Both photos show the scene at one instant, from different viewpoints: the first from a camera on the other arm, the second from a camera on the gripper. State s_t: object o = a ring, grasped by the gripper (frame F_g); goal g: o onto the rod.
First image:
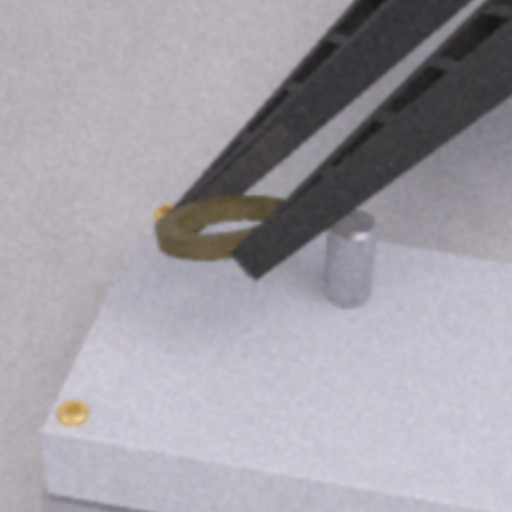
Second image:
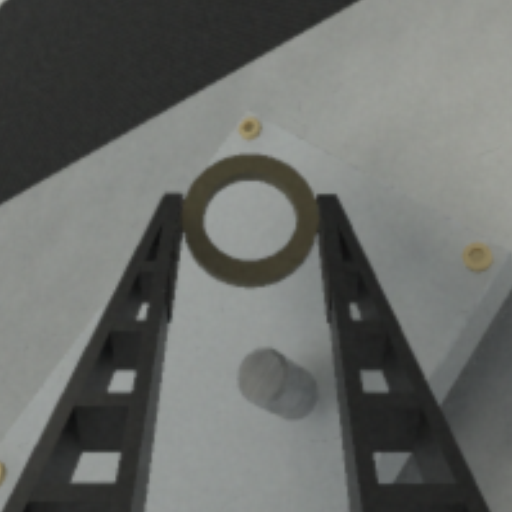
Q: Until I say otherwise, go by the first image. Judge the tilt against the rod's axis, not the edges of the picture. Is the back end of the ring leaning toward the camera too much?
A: No
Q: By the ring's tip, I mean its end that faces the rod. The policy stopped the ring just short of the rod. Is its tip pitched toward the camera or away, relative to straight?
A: Its tip is pitched toward the camera.
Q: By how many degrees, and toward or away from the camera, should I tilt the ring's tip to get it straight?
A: 18.6 degrees, away from the camera.
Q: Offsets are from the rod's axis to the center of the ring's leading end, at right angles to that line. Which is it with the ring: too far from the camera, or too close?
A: Too close to the camera, 16.3 mm.
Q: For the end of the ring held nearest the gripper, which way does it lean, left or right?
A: left
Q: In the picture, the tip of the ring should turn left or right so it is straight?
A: left
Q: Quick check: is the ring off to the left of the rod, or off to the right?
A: It's off to the left.
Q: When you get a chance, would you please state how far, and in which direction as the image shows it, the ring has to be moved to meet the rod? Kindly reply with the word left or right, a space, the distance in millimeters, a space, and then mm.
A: right 27.9 mm
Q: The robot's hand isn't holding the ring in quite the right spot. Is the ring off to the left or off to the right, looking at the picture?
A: It's off to the left.
